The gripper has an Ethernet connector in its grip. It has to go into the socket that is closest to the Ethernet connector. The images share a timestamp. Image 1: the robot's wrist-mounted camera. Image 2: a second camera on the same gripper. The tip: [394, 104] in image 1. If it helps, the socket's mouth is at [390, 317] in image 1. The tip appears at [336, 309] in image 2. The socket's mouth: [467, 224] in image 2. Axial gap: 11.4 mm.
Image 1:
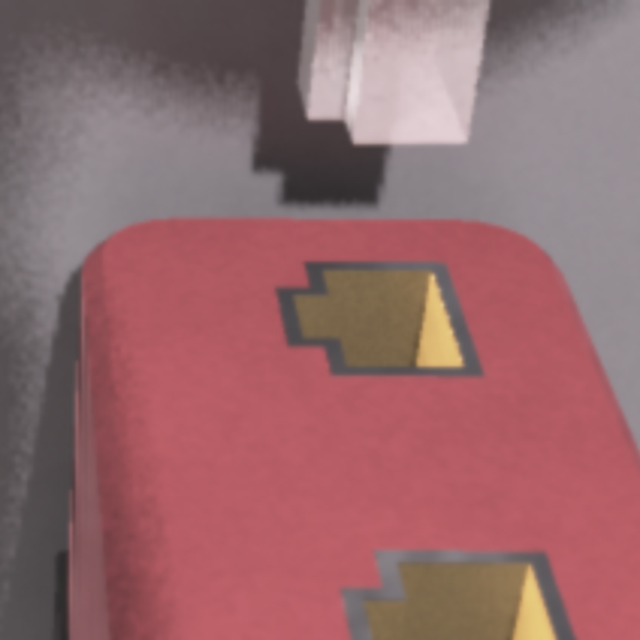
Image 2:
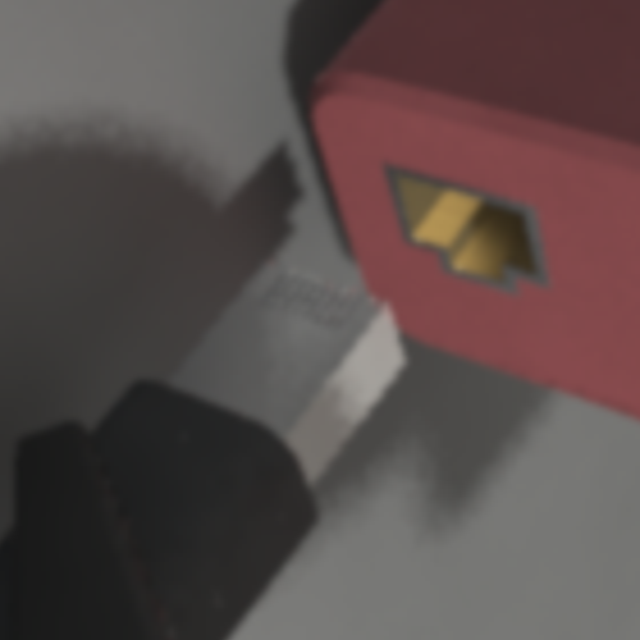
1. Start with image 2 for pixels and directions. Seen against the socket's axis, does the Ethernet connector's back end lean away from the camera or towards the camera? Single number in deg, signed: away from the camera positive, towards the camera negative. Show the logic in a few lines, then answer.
Tip at [336, 309]
20 mm back along its center line: [188, 497]
If it were straight, that would be at [188, 496]
The difference has a component of 0.7 px away from the camera
At about 5.05 px/mm, that's 0.7 / 5.05 = 0.1 mm
Its back end leans asin(0.1 / 20) = 0° that way
So: 0

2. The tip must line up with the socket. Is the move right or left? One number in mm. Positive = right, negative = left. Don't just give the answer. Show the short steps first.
Tip at [336, 309], socket at [467, 224]
Gap along the axis ≈ 11.4 mm
Pushed straight in, it lands at [411, 212]
Its miss has a component of 51.8 px left
Scale that way ≈ 12.62 px/mm
Offset = 51.8 / 12.62 = 4.1 mm
So: 4.1

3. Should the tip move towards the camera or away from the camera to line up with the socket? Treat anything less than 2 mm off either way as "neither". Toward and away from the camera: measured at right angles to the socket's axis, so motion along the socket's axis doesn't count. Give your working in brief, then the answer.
Image 2: tip at [336, 309], socket at [467, 224]
Image 1: tip at [394, 104], socket at [390, 317]
Let g be the gap along the axis, d the offset away from image 2's camera, and s the offset to the right in image 2
s ≈ -4.1 mm
In image 2 it looks 11.4 mm out along the axis: 0.83 g + 0.56 d + 0.01 s = 11.4
In image 1 it looks -1.7 mm across the axis (right is positive): -0.92 d - 0.38 s = -1.7
Solving: g = 11.4 mm, d = 3.5 mm
So: Towards
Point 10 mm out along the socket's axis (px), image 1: [413, 166]
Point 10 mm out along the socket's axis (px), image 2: [402, 311]
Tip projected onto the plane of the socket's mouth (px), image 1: [369, 274]
